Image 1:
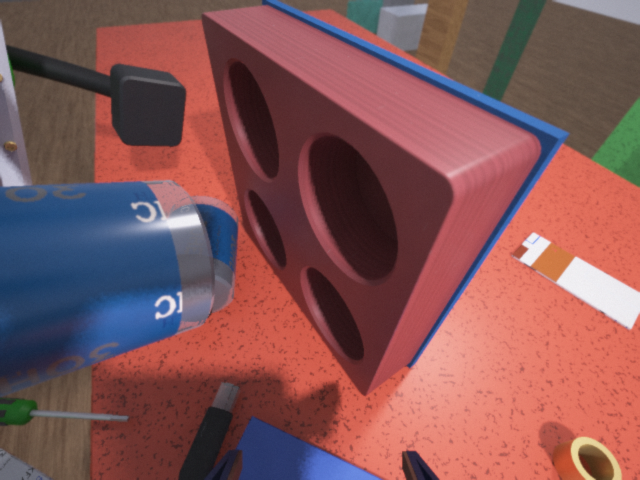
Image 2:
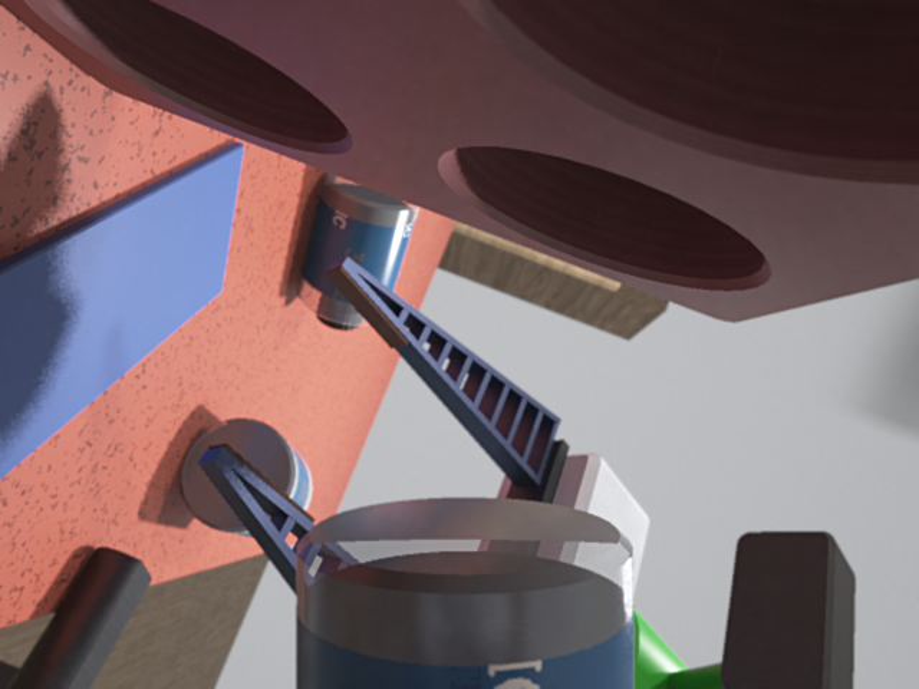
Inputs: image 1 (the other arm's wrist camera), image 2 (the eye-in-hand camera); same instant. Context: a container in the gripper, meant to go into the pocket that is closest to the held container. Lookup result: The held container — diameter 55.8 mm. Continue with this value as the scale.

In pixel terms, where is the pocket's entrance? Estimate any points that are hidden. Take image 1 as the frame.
(340, 214)
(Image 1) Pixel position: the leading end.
(183, 254)
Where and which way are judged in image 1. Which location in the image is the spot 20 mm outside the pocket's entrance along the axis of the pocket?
(299, 232)
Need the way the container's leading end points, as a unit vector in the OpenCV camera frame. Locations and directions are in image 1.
[0.73, -0.17, 0.66]
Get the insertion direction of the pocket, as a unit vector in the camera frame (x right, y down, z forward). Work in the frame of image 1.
[0.83, -0.40, 0.40]
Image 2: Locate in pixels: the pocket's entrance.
(596, 226)
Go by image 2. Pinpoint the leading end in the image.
(464, 528)
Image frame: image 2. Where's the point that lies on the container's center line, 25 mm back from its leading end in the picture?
(464, 675)
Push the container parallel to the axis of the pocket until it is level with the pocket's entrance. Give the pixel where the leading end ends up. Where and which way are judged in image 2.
(590, 196)
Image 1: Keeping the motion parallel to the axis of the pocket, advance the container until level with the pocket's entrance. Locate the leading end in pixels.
(316, 198)
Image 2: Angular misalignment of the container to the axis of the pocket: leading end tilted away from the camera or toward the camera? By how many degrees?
Toward, 5°
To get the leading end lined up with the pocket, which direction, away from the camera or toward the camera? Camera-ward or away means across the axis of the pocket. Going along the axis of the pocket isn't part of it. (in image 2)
Away
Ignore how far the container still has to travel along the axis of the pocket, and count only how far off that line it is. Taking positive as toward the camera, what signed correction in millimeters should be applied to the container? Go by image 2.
-17.7 mm
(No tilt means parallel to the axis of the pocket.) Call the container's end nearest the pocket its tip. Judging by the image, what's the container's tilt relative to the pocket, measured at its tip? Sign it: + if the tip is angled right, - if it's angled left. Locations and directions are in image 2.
-21°
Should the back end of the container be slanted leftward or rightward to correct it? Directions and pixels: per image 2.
It should be slanted leftward.
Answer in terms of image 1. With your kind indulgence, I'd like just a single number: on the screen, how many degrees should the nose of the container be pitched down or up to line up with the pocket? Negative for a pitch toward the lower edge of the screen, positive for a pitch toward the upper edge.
+11°
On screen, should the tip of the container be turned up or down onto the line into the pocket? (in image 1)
up
